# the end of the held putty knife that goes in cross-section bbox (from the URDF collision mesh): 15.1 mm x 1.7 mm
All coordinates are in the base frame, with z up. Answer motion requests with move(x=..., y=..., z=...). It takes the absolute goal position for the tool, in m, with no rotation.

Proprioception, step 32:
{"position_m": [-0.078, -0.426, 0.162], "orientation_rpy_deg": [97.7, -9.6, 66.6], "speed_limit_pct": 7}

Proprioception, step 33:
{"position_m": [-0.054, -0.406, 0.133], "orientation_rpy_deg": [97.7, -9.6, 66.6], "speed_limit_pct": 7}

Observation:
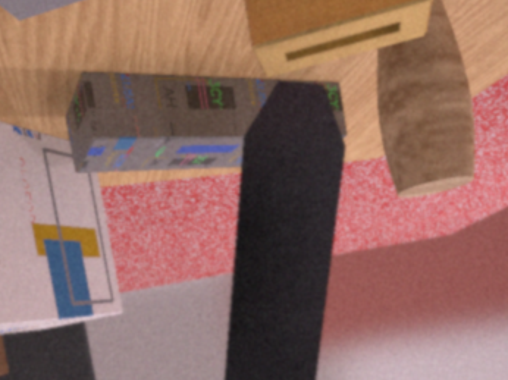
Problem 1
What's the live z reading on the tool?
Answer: 0.133
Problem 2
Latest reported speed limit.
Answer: 7%
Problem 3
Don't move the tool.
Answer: move(x=-0.054, y=-0.406, z=0.133)
